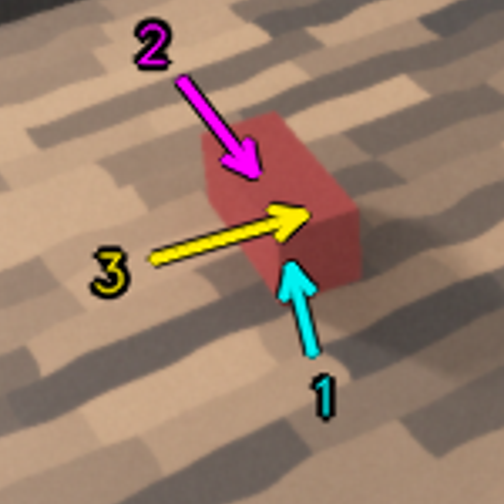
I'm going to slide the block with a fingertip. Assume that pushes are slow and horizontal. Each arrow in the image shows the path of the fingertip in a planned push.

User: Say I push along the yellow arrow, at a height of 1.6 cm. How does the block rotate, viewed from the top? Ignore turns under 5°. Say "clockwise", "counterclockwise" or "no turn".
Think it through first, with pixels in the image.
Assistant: The push goes from (154, 258) to (302, 215).
In the image, it goes mostly right.
The center of mass is at (279, 204). Projected to the push's height, it's at (278, 196).
The push's line passes below the center of mass.
Pushing right, below the center of mass, turns it counterclockwise.
Answer: counterclockwise
